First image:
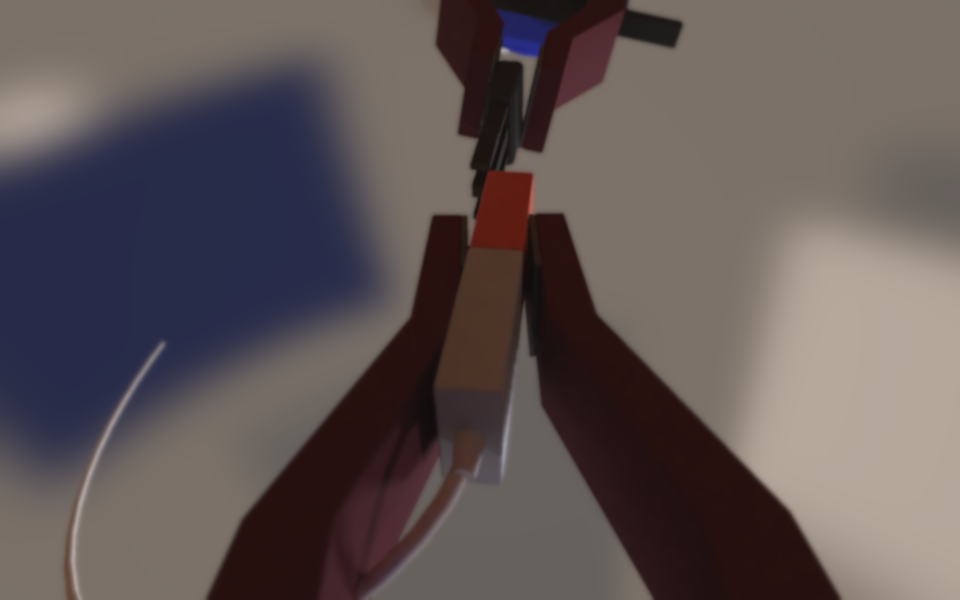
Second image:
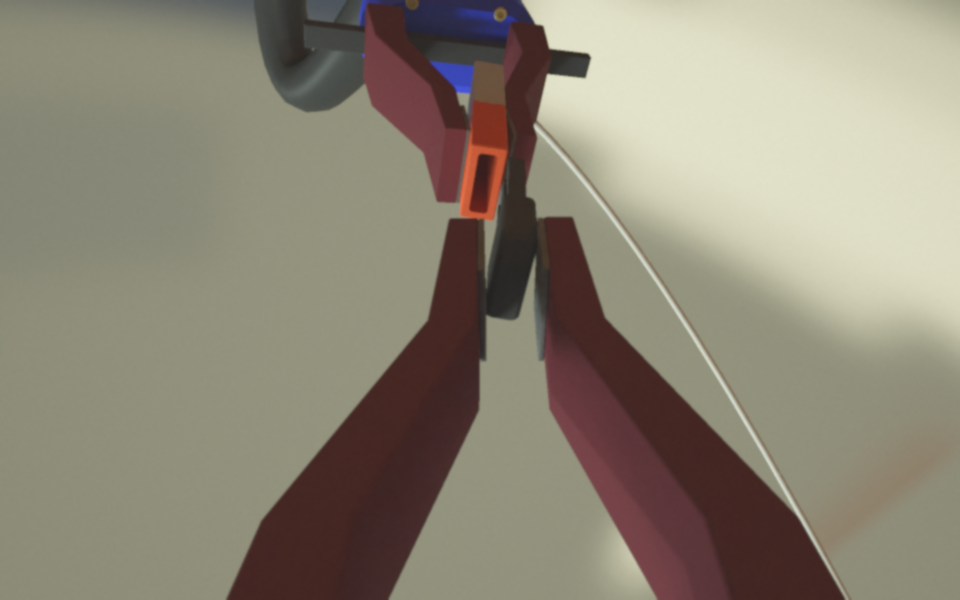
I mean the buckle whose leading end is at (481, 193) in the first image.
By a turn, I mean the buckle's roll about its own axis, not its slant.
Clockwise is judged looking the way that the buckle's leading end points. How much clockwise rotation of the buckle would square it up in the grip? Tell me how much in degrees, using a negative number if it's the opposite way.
-11.2

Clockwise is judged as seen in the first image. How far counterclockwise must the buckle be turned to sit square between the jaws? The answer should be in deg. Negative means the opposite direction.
-11.2

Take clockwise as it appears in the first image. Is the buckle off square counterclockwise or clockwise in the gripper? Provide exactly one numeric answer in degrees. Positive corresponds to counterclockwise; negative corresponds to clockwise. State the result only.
11.2

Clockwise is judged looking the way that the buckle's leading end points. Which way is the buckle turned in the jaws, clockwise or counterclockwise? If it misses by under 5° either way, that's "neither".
clockwise

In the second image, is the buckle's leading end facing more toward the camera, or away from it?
away
